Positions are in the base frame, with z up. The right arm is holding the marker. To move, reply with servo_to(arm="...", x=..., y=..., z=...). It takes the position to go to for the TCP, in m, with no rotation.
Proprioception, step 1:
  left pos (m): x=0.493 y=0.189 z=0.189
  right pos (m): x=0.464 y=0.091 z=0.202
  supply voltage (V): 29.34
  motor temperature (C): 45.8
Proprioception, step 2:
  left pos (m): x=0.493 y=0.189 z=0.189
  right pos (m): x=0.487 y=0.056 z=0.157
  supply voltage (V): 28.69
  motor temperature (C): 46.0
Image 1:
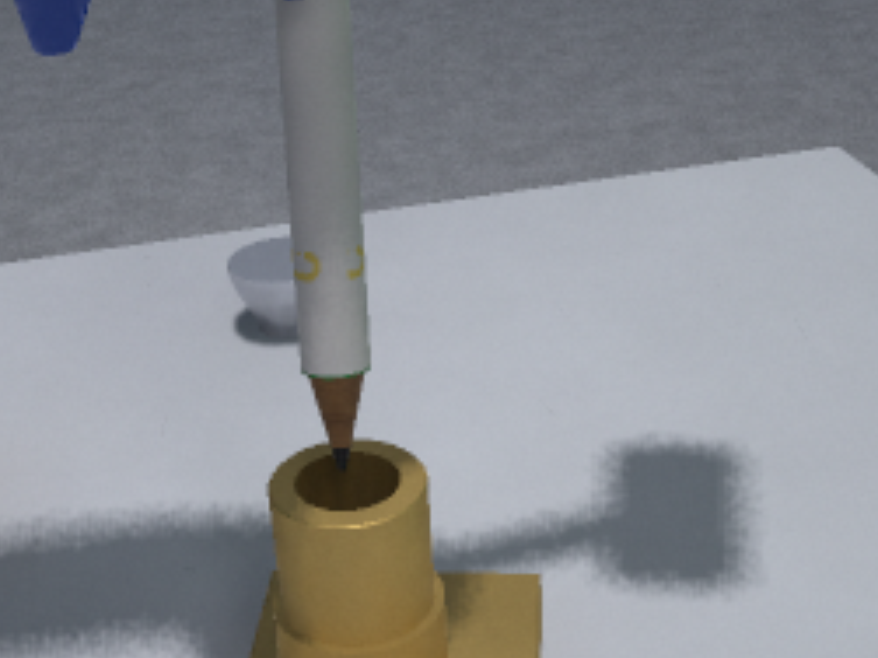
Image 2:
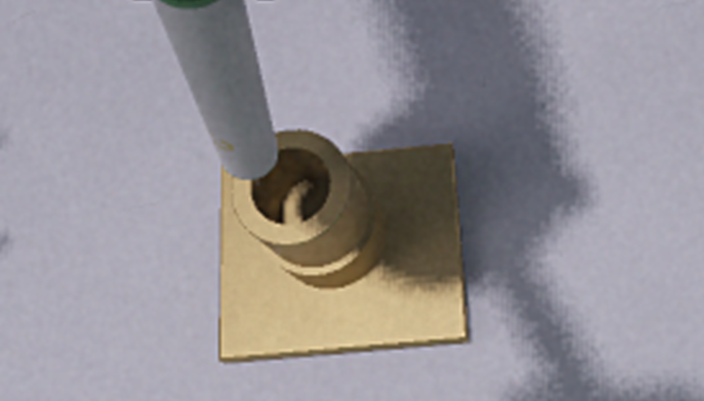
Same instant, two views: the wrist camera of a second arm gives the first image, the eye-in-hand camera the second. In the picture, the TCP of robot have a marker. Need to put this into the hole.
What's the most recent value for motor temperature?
46.0 C

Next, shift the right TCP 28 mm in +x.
servo_to(arm="right", x=0.515, y=0.056, z=0.157)
